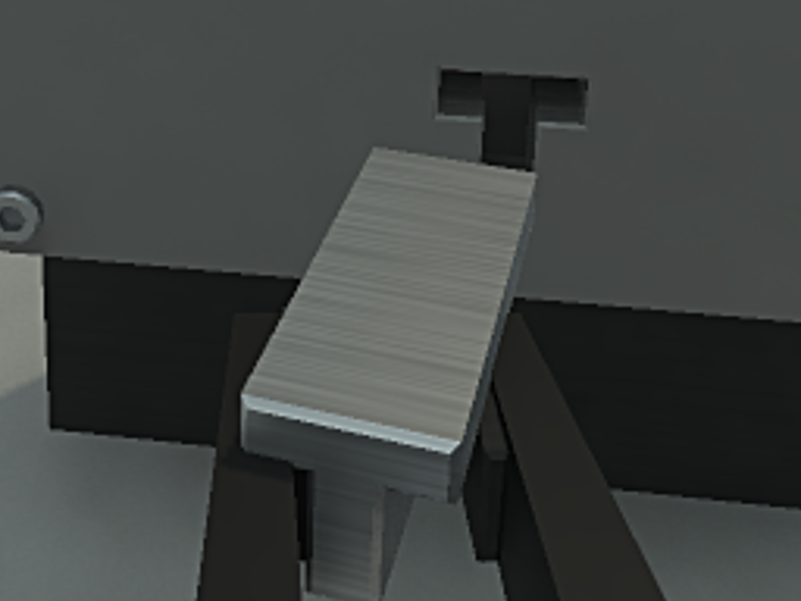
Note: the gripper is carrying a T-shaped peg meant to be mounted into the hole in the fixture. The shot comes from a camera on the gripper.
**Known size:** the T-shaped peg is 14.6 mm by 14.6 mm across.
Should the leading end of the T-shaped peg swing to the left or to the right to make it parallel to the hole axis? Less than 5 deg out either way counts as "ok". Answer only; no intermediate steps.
left

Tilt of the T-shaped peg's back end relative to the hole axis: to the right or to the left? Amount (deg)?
10 deg left

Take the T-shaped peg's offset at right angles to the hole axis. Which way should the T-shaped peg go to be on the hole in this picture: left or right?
right

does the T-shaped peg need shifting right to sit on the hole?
yes

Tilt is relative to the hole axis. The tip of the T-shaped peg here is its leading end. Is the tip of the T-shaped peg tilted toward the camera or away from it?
away

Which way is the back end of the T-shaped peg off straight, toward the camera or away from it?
Toward the camera, by 2°.

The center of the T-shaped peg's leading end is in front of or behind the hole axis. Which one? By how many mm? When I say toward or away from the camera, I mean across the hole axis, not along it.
1.4 mm in front

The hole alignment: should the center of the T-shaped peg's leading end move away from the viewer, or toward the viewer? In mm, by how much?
1.4 mm away

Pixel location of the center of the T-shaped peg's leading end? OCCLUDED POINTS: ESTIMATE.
(450, 229)

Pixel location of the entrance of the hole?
(508, 142)

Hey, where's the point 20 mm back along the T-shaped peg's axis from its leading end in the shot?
(404, 353)

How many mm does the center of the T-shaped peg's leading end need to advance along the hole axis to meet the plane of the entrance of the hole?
19.7 mm

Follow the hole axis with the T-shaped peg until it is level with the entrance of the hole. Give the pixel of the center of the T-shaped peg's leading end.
(451, 130)
